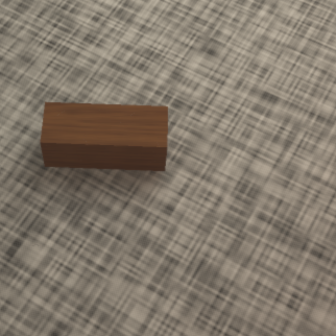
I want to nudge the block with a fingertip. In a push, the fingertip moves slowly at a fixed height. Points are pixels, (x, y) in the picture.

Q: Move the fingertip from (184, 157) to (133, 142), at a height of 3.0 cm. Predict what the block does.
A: It slides along with almost no turn.

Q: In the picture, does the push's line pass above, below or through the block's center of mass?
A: Through it

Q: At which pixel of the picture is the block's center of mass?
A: (105, 136)
